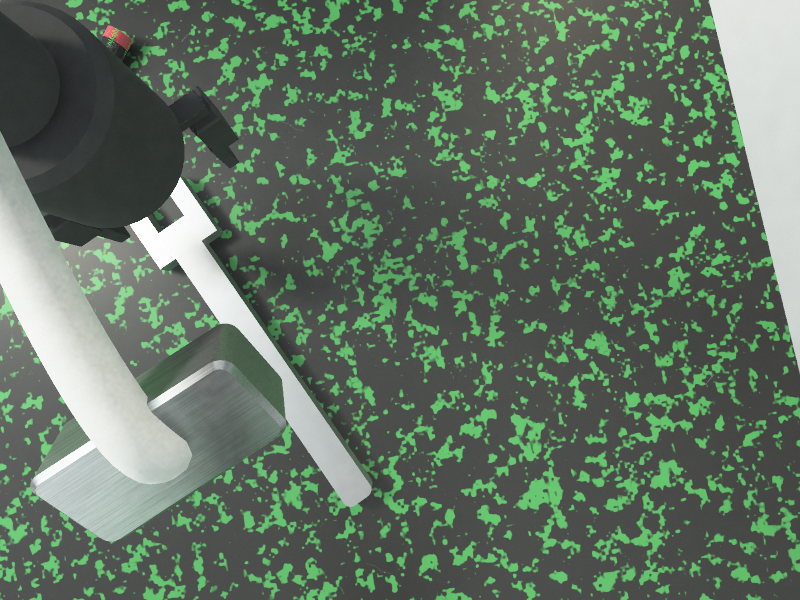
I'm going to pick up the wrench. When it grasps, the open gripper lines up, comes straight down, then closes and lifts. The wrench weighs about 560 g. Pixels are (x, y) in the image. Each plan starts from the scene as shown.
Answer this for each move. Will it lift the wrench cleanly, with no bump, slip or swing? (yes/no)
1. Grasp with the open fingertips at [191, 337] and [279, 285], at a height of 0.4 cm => yes
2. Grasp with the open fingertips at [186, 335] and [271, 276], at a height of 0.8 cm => yes
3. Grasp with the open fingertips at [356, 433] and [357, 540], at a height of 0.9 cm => no
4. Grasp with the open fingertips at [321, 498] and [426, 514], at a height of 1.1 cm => no
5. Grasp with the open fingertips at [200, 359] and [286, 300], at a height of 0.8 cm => yes
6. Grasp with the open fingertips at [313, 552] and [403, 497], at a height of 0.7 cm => no
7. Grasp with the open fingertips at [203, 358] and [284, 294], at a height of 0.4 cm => yes
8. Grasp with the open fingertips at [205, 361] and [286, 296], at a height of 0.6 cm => yes
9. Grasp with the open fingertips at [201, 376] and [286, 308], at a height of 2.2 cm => no
